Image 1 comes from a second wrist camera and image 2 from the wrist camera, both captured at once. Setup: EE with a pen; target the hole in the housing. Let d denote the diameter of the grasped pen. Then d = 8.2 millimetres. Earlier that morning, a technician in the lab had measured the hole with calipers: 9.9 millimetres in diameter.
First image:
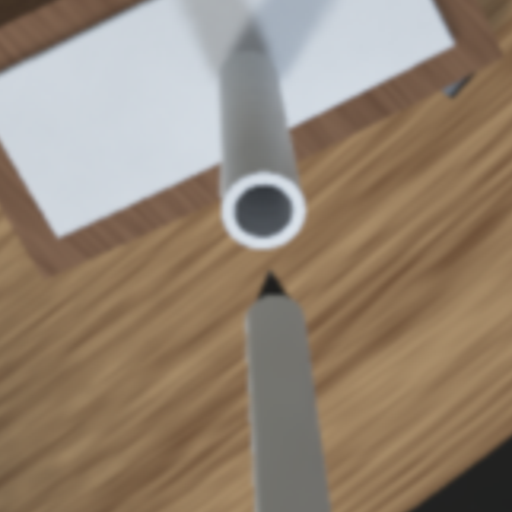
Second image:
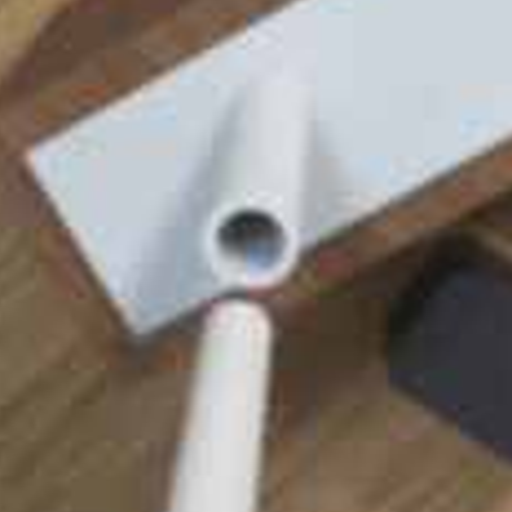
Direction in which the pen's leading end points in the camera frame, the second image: [-0.03, -0.15, 0.99]
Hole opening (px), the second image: (250, 242)
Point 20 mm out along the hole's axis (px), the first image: (269, 262)
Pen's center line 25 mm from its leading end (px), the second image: (232, 364)
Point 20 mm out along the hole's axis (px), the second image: (243, 292)
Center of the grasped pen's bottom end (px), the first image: (270, 272)
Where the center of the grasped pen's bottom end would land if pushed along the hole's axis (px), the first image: (263, 213)
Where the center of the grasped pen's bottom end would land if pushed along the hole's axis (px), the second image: (250, 239)
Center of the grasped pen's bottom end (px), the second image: (242, 297)
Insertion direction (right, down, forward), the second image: [-0.03, -0.19, 0.98]
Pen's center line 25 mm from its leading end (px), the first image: (278, 360)
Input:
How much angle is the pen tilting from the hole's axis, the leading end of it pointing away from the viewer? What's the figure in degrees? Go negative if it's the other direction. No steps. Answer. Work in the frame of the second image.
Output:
2
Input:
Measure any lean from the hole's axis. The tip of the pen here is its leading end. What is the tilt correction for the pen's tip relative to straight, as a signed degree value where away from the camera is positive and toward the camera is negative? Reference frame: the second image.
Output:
-2°
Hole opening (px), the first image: (263, 211)
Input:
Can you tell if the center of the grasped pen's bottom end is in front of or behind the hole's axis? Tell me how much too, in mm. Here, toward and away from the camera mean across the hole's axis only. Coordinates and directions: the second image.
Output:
0 mm
